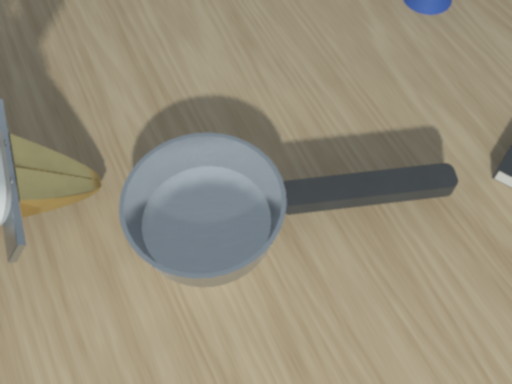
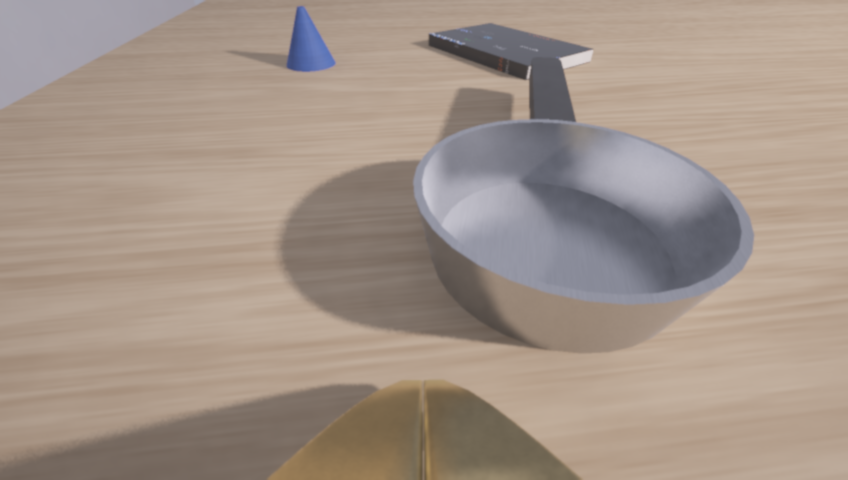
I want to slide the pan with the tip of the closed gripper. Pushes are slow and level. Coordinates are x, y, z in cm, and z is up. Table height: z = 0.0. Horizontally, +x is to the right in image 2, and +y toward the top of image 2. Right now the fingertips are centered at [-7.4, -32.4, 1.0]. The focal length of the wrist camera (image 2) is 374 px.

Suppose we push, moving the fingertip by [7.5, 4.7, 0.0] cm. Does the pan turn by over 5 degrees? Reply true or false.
true
